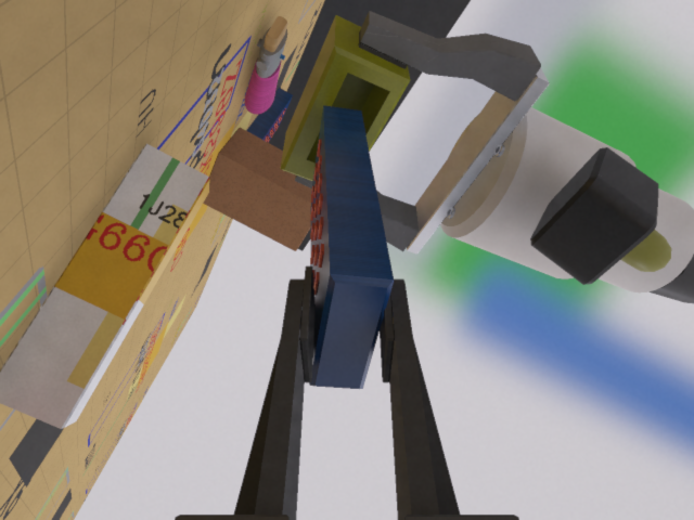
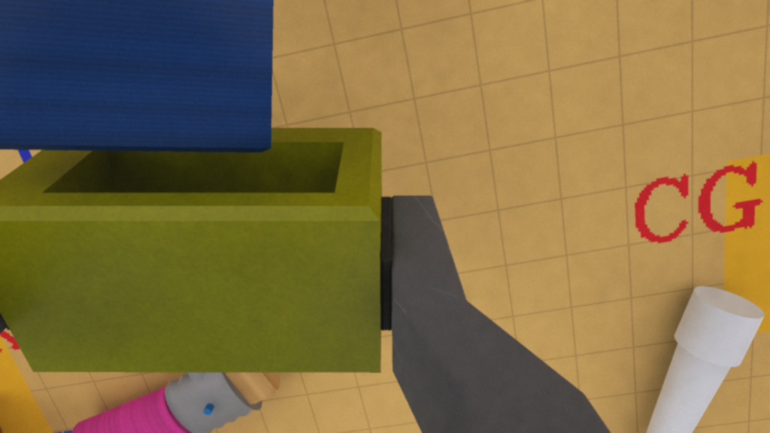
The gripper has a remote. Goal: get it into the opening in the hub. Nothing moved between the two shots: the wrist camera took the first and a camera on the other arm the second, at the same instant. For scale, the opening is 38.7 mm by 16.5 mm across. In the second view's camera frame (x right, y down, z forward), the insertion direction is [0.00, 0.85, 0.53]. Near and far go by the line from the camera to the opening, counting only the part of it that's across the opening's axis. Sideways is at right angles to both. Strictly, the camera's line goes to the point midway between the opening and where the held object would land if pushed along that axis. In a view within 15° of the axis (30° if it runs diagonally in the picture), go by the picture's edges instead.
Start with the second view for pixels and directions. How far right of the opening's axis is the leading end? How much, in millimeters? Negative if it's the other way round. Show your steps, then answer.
Leading end at (138, 134), opening at (207, 165)
Gap along the axis ≈ 4.6 mm
Pushed straight in, it lands at (147, 163)
Its miss has a component of 58.3 px left
Scale that way ≈ 7.32 px/mm
Offset = 58.3 / 7.32 = 8.0 mm
=> -8.0
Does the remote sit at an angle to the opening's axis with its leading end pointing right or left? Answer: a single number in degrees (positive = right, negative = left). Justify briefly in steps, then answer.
Leading end at (138, 134)
10 mm back along its center line: (129, 63)
If it were straight, that would be at (118, 63)
The difference has a component of 10.6 px right
At about 8.36 px/mm, that's 10.6 / 8.36 = 1.3 mm
Its back end leans asin(1.3 / 10) = 7° that way, so its leading end points left
=> -7
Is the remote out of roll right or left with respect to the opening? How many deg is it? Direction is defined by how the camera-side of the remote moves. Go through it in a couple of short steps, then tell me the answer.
Across its leading end, its midline runs from (1, 131) to (259, 136)
Matched to the opening, that would run from (17, 119) to (256, 149)
So it's rolled about 15° right
=> 15° right
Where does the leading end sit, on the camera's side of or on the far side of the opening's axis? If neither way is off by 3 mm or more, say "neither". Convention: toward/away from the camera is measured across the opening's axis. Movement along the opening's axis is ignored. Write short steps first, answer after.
The second view: leading end at (138, 134), opening at (207, 165)
The first view: leading end at (334, 152), opening at (346, 127)
Let g be the gap along the axis, d the offset away from the second view's camera, and s the offset to the right in the second view
s ≈ -8.0 mm
In the second view it looks 5.7 mm out along the axis: 0.91 g + 0.41 d + 0.02 s = 5.7
In the first view it looks -4.2 mm across the axis (right is positive): -1.0 d - 0.01 s = -4.2
Solving: g = 4.5 mm, d = 4.3 mm
=> Far side
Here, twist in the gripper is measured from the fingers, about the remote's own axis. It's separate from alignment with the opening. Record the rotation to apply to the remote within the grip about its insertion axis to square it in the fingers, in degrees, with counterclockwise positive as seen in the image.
+9°
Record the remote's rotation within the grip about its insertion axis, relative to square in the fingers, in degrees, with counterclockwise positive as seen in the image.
-9°
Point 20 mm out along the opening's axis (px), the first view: (346, 157)
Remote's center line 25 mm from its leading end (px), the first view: (337, 185)
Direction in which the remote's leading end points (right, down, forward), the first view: [-0.05, -0.61, 0.79]
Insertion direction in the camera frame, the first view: [0.00, -0.71, 0.71]
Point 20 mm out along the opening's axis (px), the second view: (176, 20)
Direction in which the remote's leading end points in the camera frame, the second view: [-0.14, 0.84, 0.52]
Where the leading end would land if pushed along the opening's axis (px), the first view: (334, 146)
